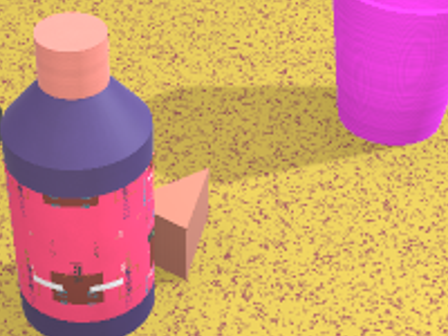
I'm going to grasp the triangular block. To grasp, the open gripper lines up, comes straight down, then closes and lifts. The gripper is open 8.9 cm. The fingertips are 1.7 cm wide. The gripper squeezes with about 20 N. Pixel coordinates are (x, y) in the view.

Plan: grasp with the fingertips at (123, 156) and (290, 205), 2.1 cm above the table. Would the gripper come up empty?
No
